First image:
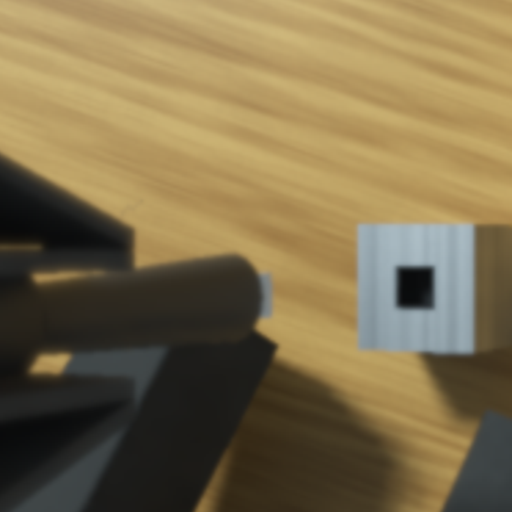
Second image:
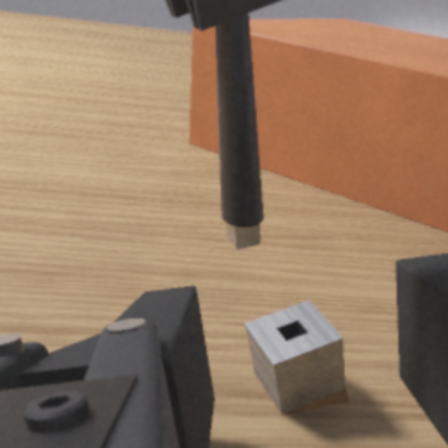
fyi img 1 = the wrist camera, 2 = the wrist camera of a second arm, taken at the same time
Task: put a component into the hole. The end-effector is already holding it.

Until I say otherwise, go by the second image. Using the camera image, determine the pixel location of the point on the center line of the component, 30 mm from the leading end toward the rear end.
x=233, y=47
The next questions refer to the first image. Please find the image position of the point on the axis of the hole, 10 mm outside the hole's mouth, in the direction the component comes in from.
x=373, y=290
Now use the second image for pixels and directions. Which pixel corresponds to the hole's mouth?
x=292, y=330
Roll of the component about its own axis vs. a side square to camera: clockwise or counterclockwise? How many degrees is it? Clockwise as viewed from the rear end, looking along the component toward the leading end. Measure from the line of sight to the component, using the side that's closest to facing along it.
Hard to tell from this view: somewhere between 0° and 30° counterclockwise. I'd look again from closer, or from another side.
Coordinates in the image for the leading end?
x=244, y=242
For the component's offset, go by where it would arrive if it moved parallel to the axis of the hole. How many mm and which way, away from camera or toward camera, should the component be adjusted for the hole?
2 mm away from the camera.
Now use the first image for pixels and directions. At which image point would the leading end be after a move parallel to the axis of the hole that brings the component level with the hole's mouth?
x=362, y=287
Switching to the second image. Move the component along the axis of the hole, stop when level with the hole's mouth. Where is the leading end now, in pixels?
x=261, y=342
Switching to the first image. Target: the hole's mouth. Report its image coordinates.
x=414, y=287
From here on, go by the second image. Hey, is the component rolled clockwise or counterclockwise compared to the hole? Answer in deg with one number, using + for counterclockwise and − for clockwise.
0
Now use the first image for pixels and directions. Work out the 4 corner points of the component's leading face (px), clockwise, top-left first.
x=237, y=275, x=271, y=275, x=271, y=313, x=237, y=312
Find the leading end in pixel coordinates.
x=254, y=294
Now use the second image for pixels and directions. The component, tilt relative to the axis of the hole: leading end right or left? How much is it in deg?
left, 6°
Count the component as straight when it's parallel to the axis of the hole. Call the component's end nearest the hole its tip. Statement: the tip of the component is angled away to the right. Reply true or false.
false
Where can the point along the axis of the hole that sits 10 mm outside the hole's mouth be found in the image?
x=287, y=289
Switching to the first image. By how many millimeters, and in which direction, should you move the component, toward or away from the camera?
7 mm toward the camera
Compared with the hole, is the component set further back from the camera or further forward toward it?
Further back
